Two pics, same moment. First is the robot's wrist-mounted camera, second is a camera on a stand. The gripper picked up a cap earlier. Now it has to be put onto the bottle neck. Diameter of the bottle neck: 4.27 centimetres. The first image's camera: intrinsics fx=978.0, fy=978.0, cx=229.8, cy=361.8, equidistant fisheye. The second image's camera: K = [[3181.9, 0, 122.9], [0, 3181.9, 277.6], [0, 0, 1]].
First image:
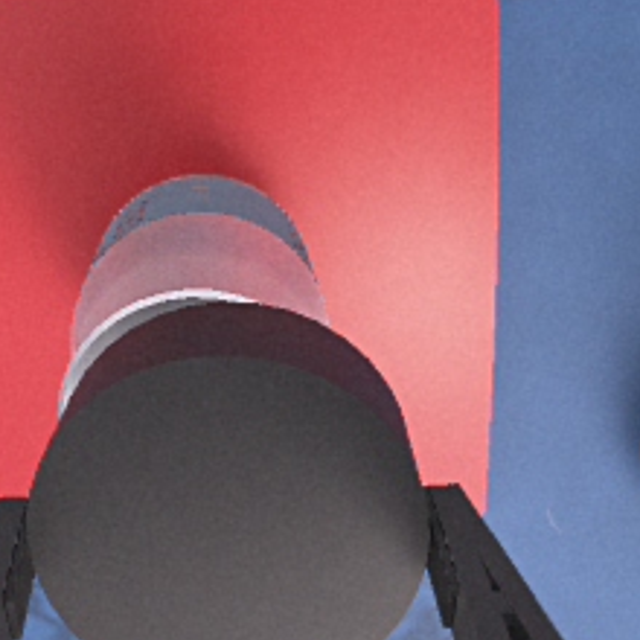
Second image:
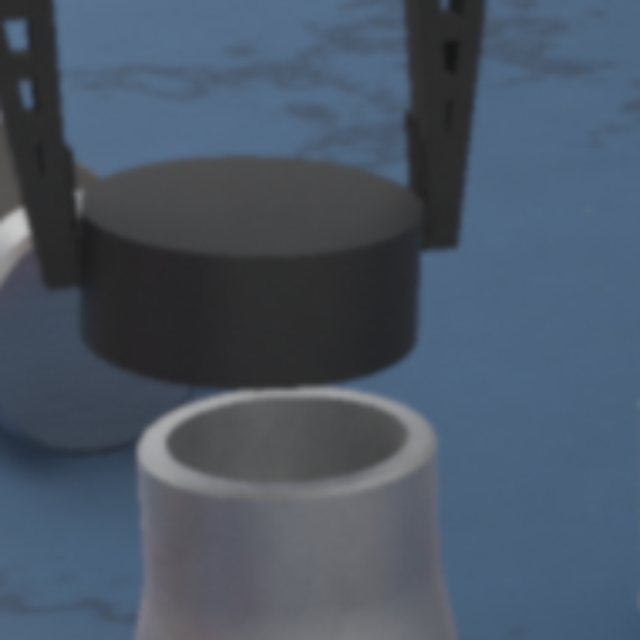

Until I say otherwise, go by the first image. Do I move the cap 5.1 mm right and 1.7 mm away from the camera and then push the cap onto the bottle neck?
No. That move goes the wrong way. Swing the cap's back end 3.6° right, pivoting on its leading end. Shift the cap 5.1 mm left and 1.7 mm away from the camera. Then slide it straight on.
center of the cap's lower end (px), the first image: (233, 470)
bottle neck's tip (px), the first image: (197, 426)
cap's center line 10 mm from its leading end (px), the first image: (230, 507)
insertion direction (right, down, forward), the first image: [-0.02, -0.38, 0.93]
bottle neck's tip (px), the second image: (286, 437)
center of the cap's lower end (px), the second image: (248, 333)
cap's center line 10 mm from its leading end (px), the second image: (249, 265)
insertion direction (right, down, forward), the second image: [0.06, 0.95, 0.31]
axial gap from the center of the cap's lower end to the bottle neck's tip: 16.9 mm
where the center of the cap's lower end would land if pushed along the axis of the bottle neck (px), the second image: (253, 445)
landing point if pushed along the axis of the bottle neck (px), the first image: (231, 416)

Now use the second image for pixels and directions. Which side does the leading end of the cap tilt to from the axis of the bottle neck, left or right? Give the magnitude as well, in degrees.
3.7° left
